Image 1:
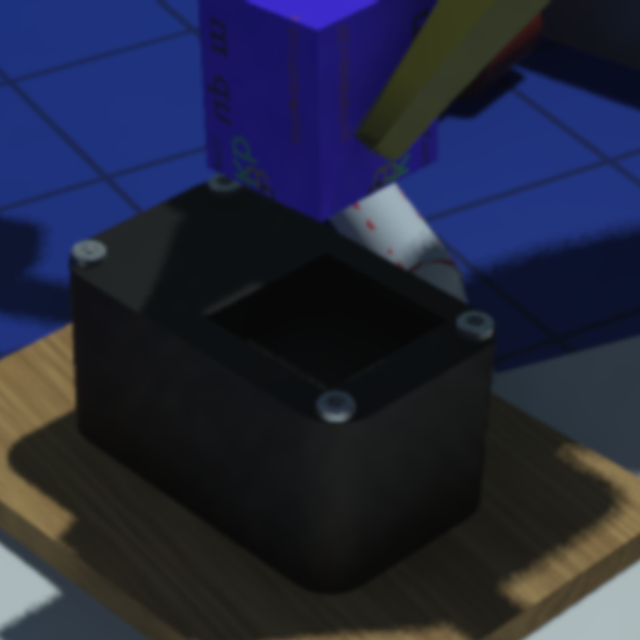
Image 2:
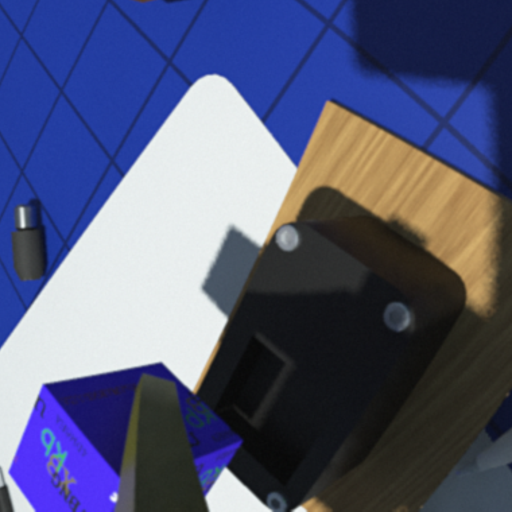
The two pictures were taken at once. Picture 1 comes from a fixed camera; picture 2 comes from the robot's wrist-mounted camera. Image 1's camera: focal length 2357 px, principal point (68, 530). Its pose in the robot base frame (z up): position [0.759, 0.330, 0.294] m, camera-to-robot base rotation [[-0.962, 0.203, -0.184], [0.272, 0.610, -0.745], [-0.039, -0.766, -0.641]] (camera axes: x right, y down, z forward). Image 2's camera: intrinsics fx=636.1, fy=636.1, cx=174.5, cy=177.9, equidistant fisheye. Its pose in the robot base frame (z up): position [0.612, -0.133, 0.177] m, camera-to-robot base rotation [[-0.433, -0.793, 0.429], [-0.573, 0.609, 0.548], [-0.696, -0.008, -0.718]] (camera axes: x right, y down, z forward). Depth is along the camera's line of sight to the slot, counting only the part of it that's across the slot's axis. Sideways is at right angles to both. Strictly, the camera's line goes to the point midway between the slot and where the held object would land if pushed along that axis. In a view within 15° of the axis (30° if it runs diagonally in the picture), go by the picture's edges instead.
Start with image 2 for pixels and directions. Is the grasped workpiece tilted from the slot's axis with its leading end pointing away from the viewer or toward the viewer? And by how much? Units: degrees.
away, 3°
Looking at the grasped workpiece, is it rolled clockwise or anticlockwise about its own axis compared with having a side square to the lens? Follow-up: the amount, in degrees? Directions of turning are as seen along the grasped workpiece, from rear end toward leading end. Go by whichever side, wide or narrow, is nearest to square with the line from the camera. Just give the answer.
anticlockwise, 32°
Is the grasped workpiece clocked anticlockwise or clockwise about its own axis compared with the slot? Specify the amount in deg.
0°
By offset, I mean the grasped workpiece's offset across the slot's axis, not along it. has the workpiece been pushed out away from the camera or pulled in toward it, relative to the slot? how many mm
pushed out away from the camera, 1.4 mm
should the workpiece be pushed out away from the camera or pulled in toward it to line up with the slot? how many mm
pulled in toward the camera, 1.4 mm
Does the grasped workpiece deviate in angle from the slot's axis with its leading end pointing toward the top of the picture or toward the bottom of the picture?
down
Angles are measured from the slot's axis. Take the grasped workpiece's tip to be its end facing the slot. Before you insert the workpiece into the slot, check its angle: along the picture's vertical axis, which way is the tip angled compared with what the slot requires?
Down
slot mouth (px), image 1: (326, 319)
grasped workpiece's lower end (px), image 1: (321, 164)
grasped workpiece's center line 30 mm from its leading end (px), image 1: (318, 9)
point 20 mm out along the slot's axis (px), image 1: (329, 229)
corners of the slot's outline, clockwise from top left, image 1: (205, 317), (326, 252), (448, 321), (326, 391)
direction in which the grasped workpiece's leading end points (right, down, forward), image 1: [0.08, 0.79, 0.60]
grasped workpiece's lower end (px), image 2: (176, 442)
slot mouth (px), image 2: (269, 412)
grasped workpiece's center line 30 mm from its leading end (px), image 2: (81, 472)
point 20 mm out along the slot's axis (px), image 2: (223, 432)
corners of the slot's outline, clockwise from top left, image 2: (252, 334), (337, 406), (284, 487), (210, 416)
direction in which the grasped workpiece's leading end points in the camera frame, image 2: [0.67, 0.07, 0.74]
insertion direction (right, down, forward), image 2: [0.70, 0.01, 0.72]
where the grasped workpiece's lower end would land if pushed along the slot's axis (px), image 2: (262, 406)
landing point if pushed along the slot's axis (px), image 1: (316, 325)
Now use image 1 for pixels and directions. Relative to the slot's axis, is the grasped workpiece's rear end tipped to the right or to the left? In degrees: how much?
left, 3°
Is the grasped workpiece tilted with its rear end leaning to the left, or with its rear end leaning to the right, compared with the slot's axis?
left
